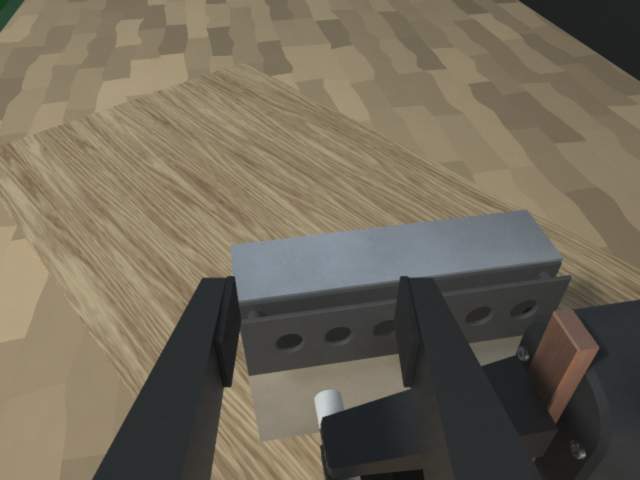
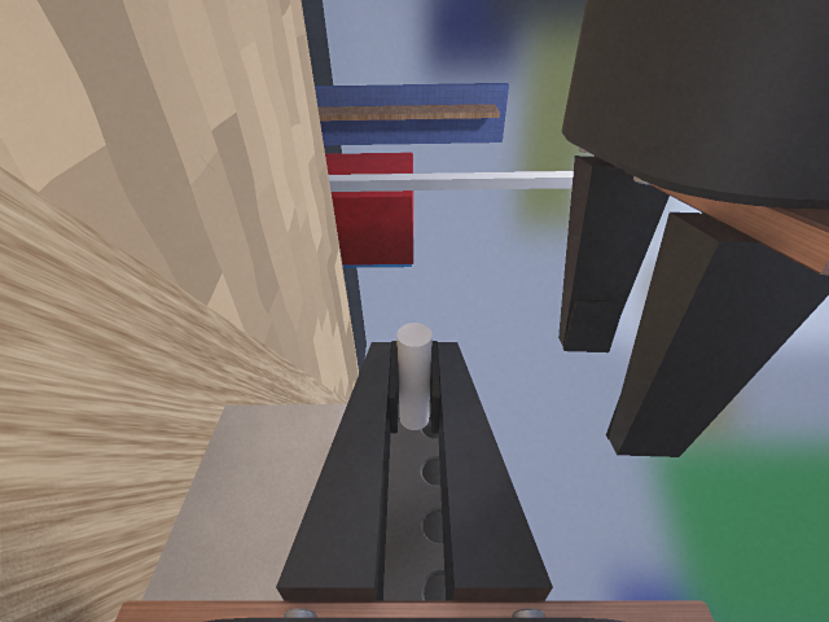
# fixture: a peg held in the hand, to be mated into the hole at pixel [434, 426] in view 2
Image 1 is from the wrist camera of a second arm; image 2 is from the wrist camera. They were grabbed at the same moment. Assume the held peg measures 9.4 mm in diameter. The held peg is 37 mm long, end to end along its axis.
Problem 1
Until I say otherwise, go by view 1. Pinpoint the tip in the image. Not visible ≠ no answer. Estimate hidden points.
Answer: (327, 397)
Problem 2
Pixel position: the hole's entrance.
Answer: (290, 343)
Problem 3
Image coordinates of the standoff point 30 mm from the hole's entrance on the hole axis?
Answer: (301, 421)
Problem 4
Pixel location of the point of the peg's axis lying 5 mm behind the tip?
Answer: (330, 410)
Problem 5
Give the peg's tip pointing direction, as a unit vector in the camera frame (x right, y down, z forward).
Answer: [-0.16, -0.65, 0.74]
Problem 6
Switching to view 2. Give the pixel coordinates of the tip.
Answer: (414, 417)
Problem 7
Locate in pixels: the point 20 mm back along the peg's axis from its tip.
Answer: (414, 376)
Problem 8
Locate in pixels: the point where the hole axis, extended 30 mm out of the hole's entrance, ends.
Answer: (435, 371)
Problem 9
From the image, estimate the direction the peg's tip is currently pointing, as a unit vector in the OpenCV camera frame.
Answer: [0.00, 0.77, 0.64]
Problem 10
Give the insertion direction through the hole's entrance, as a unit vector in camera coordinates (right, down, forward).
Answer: [0.02, 0.77, 0.64]
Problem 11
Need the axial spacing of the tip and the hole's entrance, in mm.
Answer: 19.2
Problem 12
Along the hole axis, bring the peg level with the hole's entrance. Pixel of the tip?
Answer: (415, 451)
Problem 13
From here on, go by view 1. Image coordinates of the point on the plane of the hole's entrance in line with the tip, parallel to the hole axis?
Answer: (318, 351)
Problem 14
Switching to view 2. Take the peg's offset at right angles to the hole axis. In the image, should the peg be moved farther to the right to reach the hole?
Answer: Yes
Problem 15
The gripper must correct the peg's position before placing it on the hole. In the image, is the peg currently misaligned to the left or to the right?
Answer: To the left
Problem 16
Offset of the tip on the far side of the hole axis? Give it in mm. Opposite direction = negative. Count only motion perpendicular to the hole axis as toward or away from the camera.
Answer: -10.4
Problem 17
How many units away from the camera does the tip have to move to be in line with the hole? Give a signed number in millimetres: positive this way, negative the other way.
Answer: 10.4
